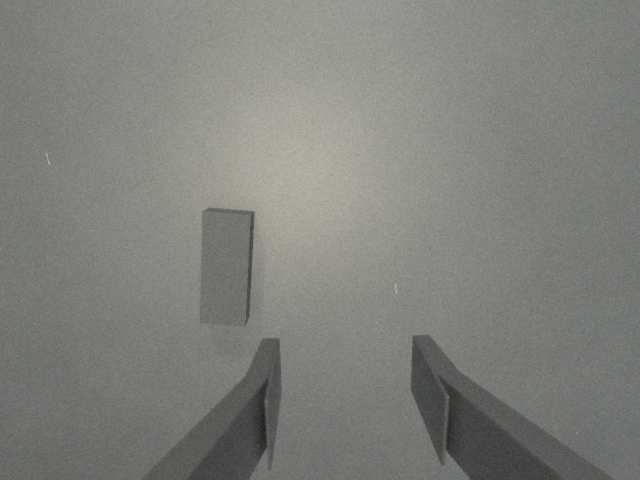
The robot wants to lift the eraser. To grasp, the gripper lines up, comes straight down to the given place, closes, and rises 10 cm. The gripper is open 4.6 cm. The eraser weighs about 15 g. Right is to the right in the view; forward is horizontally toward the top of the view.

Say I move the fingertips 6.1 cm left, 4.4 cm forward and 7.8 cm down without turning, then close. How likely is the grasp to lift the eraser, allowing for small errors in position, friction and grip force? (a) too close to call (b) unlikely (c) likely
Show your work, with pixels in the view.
Open fingertips: [174, 209] and [263, 208]
Their height above the table: 0.4 cm
Way in: clear.
The fingers overlap it by 0.9 cm from their tips.
Width at the pads: 2.4 cm
Once gripped, the pads press on it head-on.
Weight: about 15 g
Center of mass: [227, 267], 2.7 cm horizontally from the middle of where it's gripped
The pads can hold that.
Answer: c
